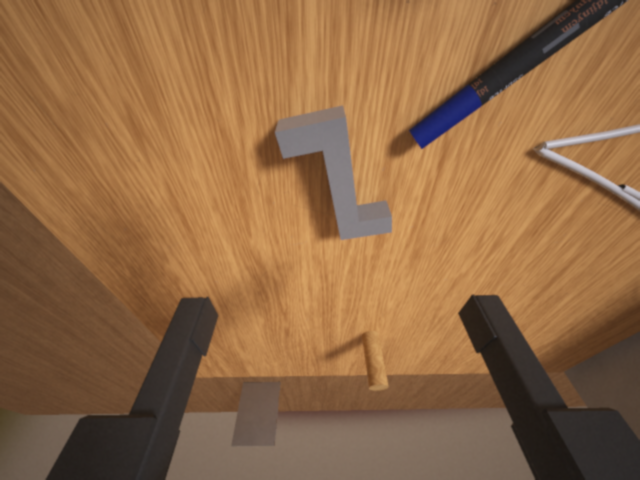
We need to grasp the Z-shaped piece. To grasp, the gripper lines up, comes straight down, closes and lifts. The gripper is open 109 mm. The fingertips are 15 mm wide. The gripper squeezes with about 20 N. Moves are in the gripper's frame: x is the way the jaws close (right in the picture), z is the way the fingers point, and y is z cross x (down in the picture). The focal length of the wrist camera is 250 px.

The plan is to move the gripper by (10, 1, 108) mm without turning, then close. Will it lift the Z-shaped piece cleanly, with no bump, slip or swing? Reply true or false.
true

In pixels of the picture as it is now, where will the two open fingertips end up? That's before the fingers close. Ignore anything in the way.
(270, 179) and (415, 179)

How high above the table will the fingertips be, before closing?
14 mm

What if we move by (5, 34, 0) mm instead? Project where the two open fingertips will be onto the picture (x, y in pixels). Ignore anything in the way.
(242, 340) and (447, 338)

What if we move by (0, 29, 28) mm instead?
(242, 290) and (424, 289)

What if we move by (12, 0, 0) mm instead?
(241, 305) and (490, 303)

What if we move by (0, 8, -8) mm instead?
(213, 332) and (465, 329)

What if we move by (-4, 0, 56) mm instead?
(235, 223) and (418, 222)

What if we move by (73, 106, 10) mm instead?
(354, 368) and (497, 366)

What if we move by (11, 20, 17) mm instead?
(255, 297) and (456, 295)

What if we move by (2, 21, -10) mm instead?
(224, 349) and (458, 346)
